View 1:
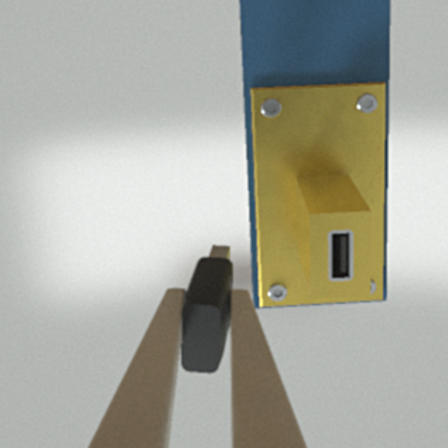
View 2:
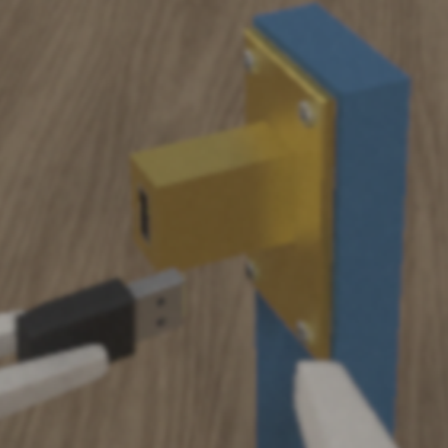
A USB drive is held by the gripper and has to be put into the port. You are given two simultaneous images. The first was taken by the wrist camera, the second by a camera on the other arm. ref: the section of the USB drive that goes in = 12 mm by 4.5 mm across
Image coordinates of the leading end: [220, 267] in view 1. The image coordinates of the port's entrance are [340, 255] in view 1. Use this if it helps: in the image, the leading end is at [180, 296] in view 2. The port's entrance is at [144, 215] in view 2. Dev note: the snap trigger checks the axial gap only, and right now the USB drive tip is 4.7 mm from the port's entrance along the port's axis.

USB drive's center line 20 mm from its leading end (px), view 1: [210, 305]
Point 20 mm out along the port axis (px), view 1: [355, 290]
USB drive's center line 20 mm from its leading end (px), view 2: [91, 328]
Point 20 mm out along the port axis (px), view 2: [58, 237]
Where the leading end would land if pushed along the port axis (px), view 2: [201, 290]
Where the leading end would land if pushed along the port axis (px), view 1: [220, 260]

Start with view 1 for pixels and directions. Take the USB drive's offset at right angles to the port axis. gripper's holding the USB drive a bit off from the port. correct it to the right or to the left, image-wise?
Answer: to the right

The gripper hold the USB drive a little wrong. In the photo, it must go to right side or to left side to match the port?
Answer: Right side

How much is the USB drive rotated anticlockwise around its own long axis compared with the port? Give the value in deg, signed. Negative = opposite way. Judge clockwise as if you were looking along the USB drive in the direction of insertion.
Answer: -5

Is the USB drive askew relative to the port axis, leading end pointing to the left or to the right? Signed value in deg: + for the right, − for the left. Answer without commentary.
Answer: 6

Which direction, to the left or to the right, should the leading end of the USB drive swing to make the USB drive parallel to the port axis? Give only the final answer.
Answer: Left

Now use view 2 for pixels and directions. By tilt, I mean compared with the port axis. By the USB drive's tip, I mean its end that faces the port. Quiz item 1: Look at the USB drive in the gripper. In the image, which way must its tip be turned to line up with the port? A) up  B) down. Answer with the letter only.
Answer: B
